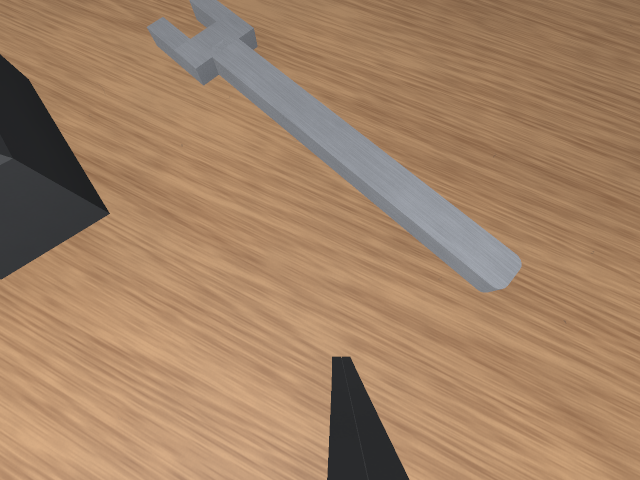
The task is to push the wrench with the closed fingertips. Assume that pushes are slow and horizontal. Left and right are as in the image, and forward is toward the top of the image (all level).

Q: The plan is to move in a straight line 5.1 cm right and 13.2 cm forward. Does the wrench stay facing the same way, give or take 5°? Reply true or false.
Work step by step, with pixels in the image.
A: The push goes from (340, 373) to (425, 116).
In the image, it goes mostly up.
The center of mass is at (303, 117).
The push's line passes right of the center of mass.
Pushing up, right of the center of mass, turns it counterclockwise.
Answer: false

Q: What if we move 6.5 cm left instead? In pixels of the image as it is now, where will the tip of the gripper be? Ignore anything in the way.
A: (185, 373)
